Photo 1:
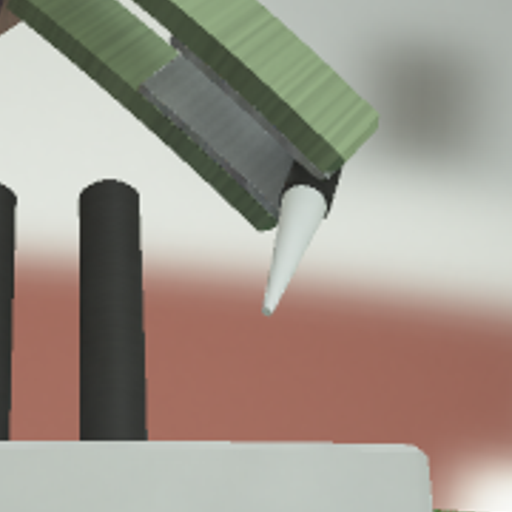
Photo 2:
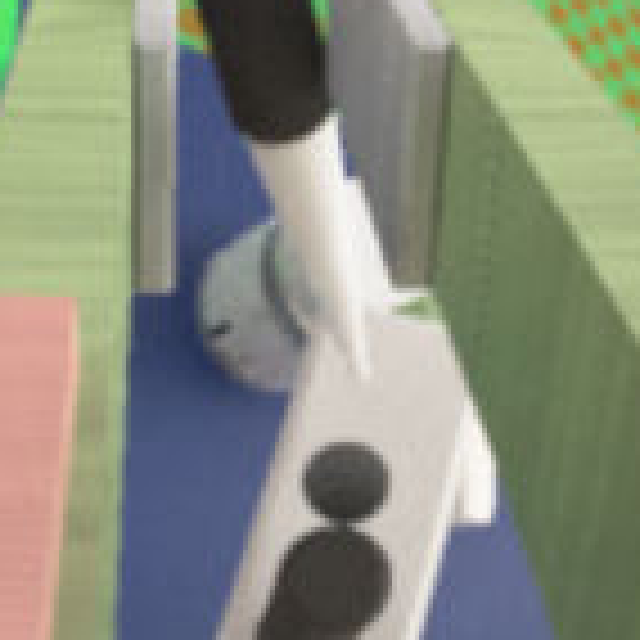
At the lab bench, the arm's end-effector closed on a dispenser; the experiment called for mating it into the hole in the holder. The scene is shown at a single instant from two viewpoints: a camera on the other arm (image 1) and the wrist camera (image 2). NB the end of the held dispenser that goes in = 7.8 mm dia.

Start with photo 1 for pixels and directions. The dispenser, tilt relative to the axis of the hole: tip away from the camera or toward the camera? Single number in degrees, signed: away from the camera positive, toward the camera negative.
-27
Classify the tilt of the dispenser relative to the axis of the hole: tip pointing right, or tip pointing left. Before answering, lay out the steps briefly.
Tip at (267, 312)
30 mm back along its center line: (303, 208)
If it were straight, that would be at (249, 146)
The difference has a component of 49.1 px right
At about 6.04 px/mm, that's 49.1 / 6.04 = 8.1 mm
Its tail end leans asin(8.1 / 30) = 16° that way, so its tip points left
Answer: Left
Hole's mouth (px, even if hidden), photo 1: (250, 466)
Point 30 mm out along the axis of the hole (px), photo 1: (236, 266)
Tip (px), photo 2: (359, 377)
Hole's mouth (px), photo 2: (346, 482)
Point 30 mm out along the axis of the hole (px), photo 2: (377, 408)
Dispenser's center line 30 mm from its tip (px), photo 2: (290, 128)
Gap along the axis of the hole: 23.9 mm
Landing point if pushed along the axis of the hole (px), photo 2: (337, 440)
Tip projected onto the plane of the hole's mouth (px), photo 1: (279, 470)
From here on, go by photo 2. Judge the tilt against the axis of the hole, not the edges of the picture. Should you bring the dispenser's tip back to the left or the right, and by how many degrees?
The left, 14°
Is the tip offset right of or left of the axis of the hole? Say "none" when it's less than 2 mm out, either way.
none
